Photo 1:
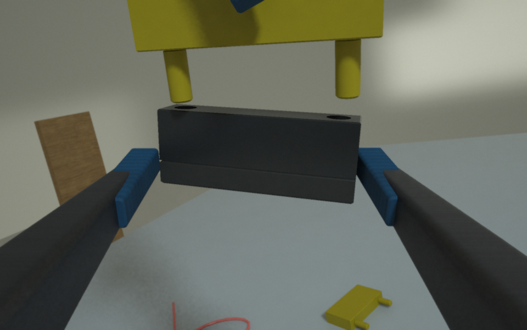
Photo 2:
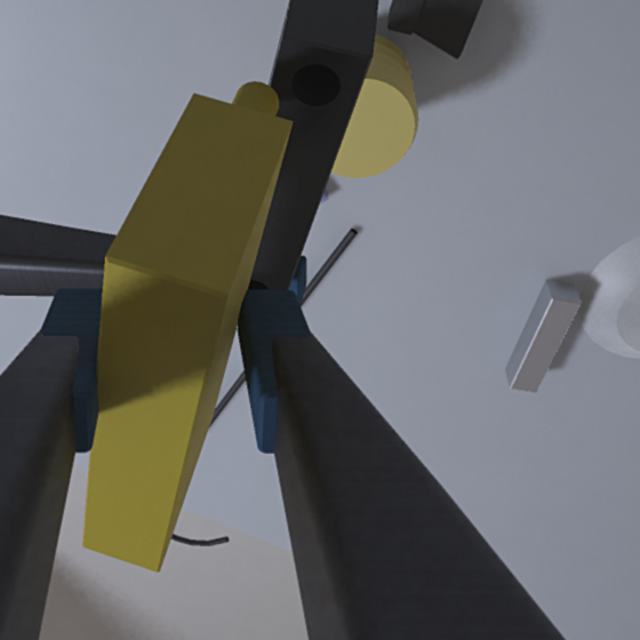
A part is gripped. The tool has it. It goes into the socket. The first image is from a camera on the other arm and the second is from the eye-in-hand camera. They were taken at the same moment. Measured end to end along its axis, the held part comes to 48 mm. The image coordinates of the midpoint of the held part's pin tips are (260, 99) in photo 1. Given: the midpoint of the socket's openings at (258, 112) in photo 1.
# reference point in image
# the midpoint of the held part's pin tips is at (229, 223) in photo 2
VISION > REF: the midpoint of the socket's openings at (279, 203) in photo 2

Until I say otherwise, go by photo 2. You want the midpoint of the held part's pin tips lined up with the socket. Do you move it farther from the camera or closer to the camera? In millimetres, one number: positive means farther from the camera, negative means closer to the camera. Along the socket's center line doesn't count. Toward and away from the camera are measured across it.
-2.1

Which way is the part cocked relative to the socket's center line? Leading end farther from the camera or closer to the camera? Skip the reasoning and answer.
farther

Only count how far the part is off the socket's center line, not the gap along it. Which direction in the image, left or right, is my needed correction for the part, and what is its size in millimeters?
Right, 7.5 mm

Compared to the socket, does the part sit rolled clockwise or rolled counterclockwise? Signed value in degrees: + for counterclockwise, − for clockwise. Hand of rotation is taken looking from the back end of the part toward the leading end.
1

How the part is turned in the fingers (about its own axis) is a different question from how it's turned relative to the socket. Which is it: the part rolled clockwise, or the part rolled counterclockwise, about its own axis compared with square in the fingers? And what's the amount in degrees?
clockwise, 7 degrees

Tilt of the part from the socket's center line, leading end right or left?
right

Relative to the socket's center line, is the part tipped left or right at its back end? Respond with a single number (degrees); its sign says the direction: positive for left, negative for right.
6

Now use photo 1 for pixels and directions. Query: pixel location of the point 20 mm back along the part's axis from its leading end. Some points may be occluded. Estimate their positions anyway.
(255, 24)

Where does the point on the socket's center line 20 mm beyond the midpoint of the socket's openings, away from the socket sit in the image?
(260, 43)

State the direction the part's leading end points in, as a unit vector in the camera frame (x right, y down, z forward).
[0.07, 0.93, 0.36]

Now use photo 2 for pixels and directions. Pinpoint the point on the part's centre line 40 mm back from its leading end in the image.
(157, 402)

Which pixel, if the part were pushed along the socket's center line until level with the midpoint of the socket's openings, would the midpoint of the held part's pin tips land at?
(234, 203)

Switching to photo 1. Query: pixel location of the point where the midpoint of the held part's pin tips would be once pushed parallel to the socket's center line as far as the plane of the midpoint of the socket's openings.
(260, 116)

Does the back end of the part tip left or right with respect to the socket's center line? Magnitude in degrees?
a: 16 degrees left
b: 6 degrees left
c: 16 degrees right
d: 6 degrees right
b

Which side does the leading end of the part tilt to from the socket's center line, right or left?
right
